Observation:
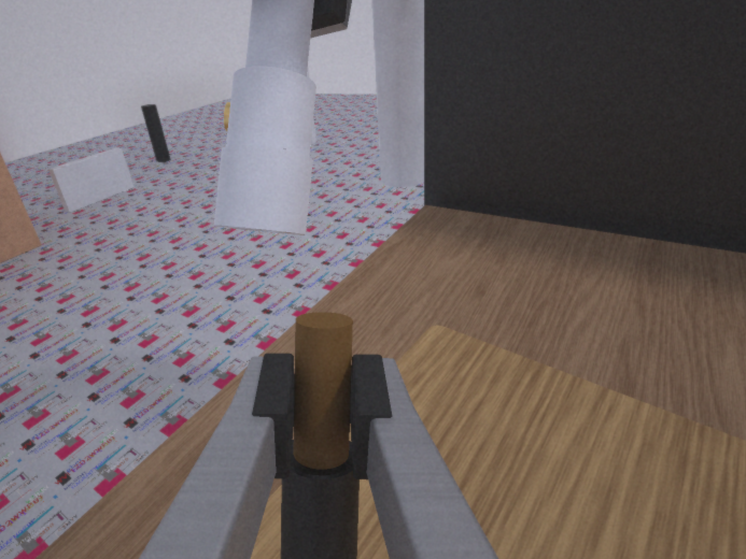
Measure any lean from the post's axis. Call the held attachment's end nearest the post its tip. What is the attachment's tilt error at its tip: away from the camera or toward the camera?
The tip is off by 6° toward the camera.

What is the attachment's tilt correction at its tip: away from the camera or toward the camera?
The tip needs 6° away from the camera.

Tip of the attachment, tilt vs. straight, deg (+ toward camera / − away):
6°

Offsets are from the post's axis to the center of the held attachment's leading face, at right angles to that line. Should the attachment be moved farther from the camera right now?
No

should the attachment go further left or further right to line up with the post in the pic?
further right

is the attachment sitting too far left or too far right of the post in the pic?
too far left

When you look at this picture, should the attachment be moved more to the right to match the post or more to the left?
right

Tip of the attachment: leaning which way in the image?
Left

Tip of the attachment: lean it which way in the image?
Right
